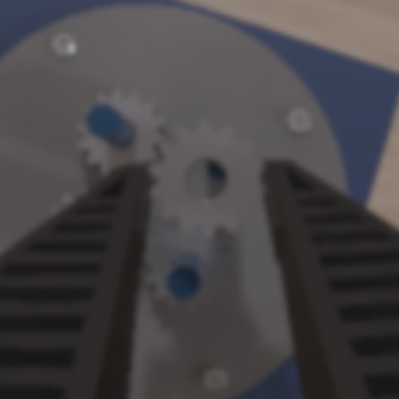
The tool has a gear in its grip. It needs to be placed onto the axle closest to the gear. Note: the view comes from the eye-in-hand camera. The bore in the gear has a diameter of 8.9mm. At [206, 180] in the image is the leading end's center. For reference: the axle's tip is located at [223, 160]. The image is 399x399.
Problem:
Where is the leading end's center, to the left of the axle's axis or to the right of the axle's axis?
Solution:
left
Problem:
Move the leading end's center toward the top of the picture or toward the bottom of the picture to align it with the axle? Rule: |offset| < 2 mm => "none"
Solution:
up
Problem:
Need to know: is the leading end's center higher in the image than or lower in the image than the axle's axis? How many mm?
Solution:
4.4 mm lower
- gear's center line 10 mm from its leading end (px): [206, 179]
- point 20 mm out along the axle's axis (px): [225, 156]
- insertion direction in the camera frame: [-0.04, 0.12, 0.99]
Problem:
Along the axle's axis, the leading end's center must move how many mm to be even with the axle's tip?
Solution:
Unclear from nearly end-on: probably 0 to 12 mm. A side view would settle it.
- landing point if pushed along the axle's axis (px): [206, 180]
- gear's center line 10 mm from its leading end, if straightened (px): [206, 179]
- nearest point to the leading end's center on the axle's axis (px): [223, 160]
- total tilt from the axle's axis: 0°
